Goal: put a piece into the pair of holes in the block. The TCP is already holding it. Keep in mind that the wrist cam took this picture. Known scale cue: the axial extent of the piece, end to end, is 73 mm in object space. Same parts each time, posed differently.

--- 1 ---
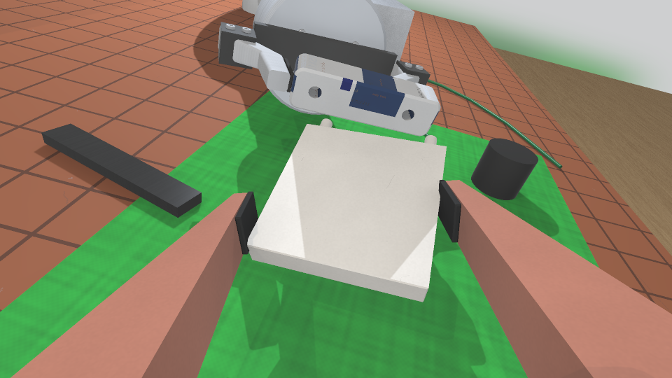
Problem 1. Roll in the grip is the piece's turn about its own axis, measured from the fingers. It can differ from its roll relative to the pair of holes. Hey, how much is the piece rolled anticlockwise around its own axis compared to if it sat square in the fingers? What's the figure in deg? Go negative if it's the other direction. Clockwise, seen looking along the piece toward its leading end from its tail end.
-2

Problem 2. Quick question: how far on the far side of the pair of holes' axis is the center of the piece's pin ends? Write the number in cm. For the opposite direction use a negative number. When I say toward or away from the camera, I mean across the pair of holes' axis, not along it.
0.33

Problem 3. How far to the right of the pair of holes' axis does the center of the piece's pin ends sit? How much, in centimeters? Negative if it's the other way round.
0.49
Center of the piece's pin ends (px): [377, 130]
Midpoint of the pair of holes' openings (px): [362, 104]
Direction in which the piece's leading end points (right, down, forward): [0.27, -0.74, 0.61]
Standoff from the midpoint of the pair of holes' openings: 1.87 cm

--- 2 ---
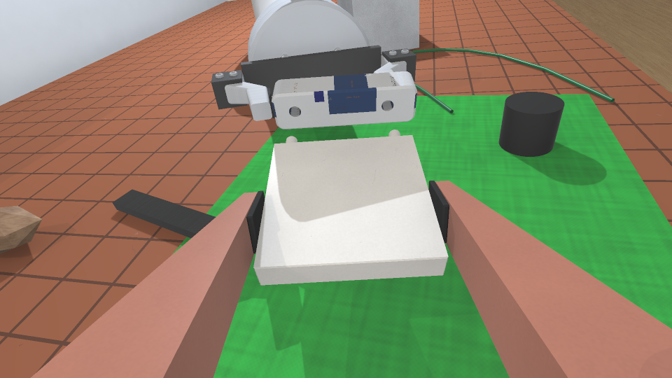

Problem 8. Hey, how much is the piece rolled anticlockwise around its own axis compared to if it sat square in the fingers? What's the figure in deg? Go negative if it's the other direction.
0

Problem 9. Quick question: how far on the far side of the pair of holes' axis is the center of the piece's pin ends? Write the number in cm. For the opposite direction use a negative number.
0.00

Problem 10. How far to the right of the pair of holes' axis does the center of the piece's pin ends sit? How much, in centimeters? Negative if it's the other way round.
0.00
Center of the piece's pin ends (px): [342, 136]
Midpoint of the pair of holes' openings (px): [341, 108]
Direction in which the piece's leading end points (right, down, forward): [-0.03, -0.70, 0.72]
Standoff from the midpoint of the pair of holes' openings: 2.41 cm

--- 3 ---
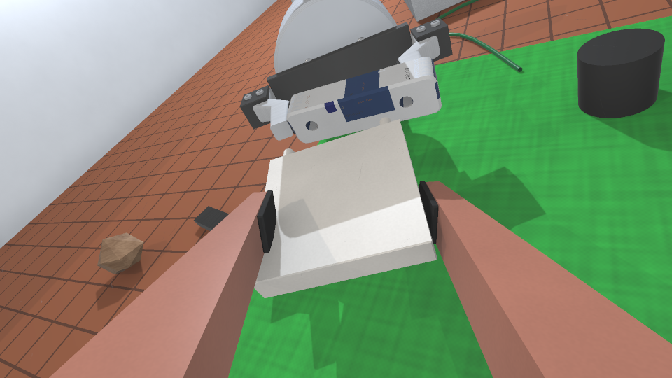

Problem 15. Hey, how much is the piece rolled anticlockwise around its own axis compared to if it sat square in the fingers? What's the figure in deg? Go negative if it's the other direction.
17

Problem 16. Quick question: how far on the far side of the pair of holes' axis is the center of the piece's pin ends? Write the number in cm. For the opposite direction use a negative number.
0.42

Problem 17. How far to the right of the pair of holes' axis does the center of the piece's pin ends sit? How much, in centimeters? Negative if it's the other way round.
-0.88
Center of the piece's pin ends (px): [335, 137]
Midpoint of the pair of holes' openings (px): [356, 114]
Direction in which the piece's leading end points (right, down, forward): [-0.03, -0.70, 0.72]
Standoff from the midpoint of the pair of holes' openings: 1.26 cm
